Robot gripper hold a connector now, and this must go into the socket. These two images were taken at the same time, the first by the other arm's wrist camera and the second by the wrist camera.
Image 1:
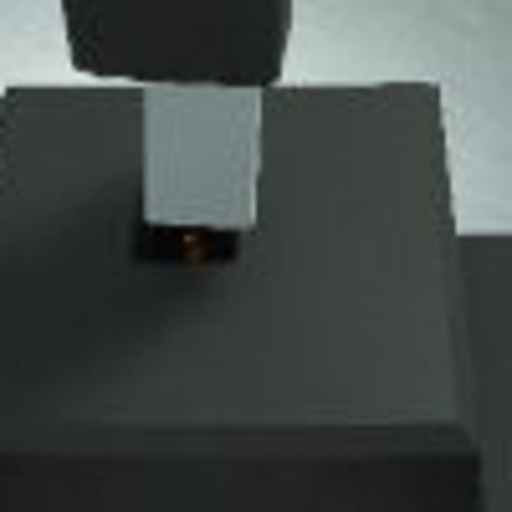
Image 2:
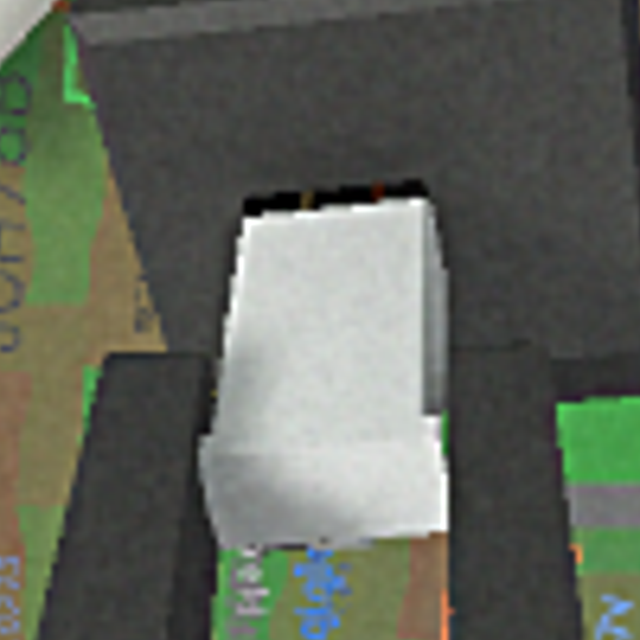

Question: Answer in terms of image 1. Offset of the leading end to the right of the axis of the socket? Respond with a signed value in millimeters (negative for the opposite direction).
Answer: 1.5

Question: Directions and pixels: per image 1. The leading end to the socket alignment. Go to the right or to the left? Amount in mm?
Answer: left, 1.5 mm

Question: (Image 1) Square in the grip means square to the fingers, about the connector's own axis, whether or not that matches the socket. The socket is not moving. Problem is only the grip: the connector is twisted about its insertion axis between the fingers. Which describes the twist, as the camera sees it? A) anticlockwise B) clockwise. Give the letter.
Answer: A

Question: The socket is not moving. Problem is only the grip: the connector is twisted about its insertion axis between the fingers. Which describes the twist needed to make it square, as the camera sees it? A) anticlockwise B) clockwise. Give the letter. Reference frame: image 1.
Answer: B

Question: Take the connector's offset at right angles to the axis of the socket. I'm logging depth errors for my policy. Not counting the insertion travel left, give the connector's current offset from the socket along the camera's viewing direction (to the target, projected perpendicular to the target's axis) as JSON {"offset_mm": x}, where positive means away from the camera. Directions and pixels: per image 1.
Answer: {"offset_mm": -0.9}
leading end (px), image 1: (204, 166)
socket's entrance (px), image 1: (189, 201)
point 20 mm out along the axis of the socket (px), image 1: (171, 4)
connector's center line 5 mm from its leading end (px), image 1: (205, 119)
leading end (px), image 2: (344, 249)
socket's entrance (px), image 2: (340, 228)
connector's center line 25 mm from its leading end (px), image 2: (328, 463)
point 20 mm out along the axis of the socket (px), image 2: (331, 402)
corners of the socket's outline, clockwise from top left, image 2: (240, 196), (425, 178), (439, 258), (260, 275)
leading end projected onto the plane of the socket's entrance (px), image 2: (346, 212)
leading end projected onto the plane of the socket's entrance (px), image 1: (207, 207)

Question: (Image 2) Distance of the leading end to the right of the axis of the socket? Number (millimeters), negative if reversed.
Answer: 0.4
